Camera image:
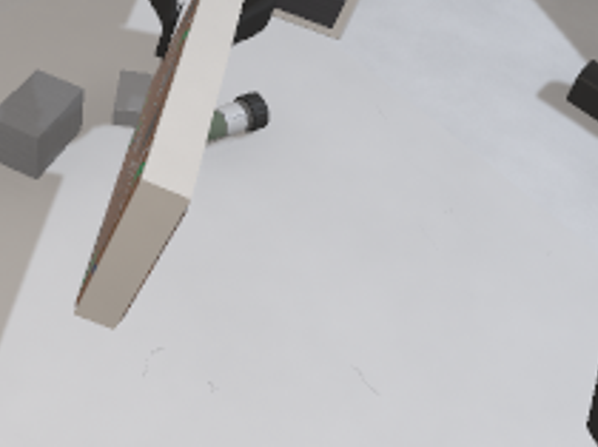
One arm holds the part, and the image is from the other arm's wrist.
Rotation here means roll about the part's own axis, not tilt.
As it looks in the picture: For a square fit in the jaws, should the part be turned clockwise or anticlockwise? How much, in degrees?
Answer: anticlockwise, 6°
